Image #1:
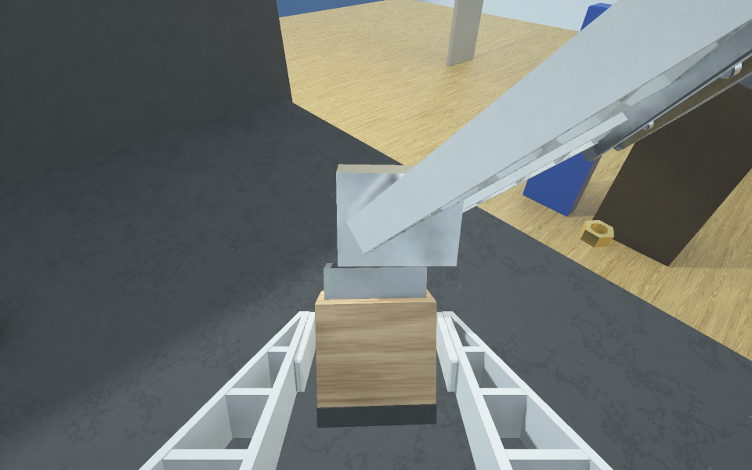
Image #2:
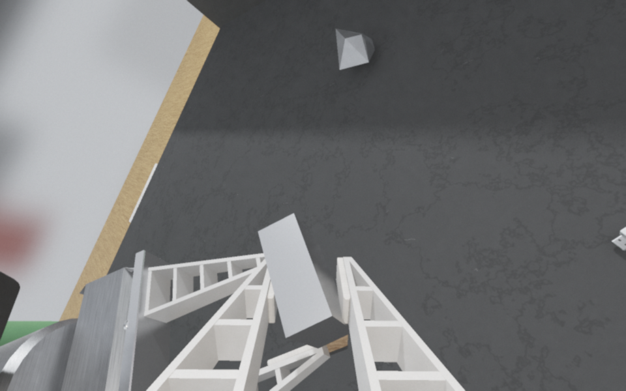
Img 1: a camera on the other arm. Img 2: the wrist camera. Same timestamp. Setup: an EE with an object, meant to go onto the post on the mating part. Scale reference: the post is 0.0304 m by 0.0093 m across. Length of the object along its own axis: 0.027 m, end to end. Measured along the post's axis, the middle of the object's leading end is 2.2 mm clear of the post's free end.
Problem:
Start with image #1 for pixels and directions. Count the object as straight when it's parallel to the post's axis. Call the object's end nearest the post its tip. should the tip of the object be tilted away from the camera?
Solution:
no
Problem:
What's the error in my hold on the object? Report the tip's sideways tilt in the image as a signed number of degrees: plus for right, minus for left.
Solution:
-2°
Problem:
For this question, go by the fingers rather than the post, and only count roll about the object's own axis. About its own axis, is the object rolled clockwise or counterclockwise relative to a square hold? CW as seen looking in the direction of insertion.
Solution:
Counterclockwise
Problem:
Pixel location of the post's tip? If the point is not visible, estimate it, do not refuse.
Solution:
(374, 264)
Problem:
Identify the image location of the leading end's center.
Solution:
(395, 257)
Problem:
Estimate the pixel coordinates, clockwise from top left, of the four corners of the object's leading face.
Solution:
(339, 248), (445, 249), (456, 267), (337, 267)
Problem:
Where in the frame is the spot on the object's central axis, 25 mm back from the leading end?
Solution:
(398, 176)
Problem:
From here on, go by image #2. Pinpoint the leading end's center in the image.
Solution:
(319, 292)
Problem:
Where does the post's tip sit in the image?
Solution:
(313, 279)
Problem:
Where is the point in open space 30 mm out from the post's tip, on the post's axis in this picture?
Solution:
(305, 238)
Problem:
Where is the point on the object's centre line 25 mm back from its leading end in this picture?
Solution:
(293, 270)
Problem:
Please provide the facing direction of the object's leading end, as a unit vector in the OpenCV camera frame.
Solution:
[0.33, 0.52, 0.79]
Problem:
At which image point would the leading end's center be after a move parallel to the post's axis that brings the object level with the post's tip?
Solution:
(319, 294)
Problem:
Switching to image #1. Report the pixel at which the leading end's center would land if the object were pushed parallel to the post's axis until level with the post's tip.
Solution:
(395, 264)
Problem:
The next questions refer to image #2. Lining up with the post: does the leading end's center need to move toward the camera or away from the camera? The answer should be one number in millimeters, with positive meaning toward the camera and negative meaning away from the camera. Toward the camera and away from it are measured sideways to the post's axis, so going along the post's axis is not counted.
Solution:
-6
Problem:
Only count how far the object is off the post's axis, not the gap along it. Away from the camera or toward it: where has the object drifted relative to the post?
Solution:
Toward it
